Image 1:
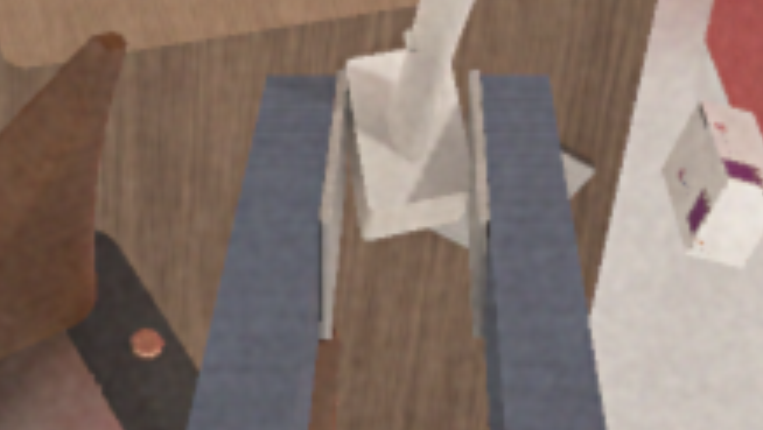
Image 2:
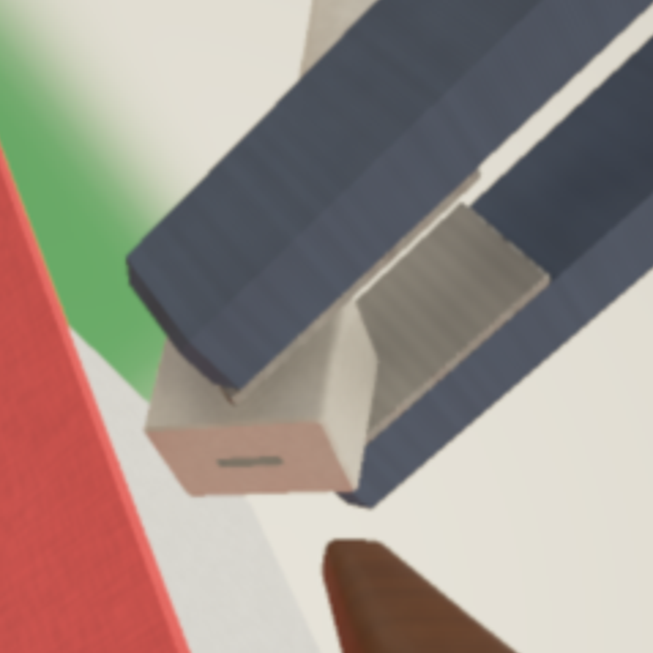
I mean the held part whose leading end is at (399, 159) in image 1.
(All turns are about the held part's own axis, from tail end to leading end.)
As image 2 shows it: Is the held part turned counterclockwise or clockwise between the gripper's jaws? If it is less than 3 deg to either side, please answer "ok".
clockwise
